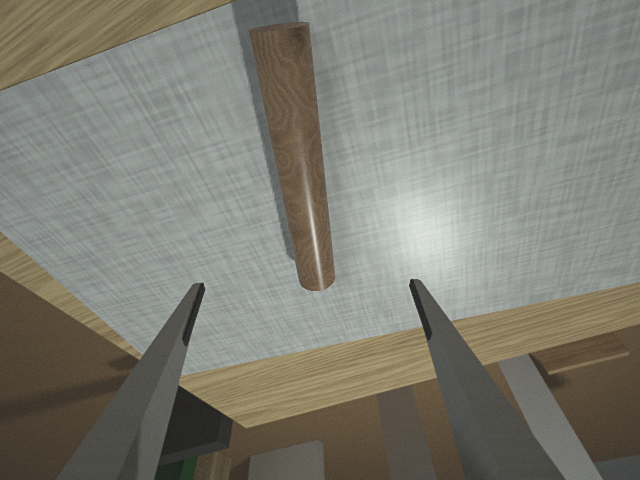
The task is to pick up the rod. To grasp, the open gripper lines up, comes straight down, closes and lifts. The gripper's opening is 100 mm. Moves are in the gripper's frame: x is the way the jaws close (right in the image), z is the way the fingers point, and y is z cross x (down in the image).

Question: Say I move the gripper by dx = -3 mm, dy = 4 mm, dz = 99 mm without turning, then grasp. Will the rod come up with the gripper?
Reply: No
